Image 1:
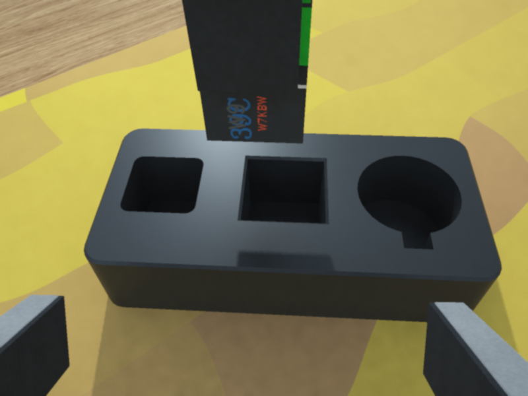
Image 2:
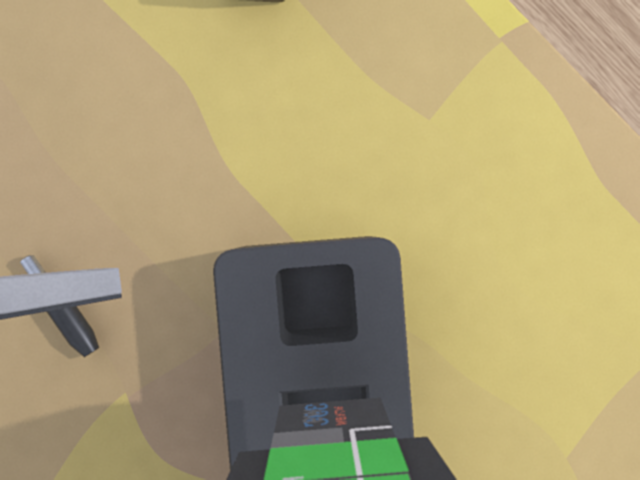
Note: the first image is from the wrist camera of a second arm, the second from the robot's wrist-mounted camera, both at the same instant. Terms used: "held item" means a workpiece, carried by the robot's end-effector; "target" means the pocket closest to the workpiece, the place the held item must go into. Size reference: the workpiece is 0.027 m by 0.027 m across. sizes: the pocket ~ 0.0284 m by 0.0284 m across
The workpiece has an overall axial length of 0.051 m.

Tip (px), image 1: (258, 112)
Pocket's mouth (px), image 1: (284, 187)
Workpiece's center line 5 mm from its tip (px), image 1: (257, 99)
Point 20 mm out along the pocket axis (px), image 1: (285, 146)
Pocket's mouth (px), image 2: (327, 432)
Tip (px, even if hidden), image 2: (333, 450)
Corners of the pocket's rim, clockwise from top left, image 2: (281, 394), (366, 387), (372, 471), (288, 478)
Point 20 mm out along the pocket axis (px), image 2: (328, 461)
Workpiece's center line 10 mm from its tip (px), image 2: (335, 468)
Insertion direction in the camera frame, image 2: [-0.01, -0.02, 1.00]
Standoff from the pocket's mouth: 32.0 mm
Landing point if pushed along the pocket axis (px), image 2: (330, 407)
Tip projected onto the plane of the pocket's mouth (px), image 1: (260, 182)
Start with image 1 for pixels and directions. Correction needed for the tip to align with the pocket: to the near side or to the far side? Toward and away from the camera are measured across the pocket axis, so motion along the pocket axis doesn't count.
Near side
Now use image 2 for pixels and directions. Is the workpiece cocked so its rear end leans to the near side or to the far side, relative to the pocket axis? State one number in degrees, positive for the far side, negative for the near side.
0
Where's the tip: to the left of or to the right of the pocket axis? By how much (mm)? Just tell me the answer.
1.7 mm right
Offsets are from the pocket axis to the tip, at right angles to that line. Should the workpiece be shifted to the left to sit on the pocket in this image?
Yes
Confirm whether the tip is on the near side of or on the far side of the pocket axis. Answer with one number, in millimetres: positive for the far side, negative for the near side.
-8.6
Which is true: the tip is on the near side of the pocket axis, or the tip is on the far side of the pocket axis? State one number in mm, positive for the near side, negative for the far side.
8.6
